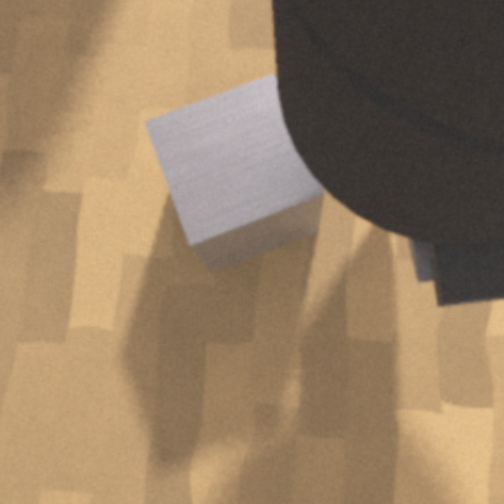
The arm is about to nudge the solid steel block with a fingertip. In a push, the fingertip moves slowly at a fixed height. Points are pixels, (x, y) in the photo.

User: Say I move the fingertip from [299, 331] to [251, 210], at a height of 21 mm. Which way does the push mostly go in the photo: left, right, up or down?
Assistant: up

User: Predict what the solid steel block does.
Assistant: It slides along with almost no turn.
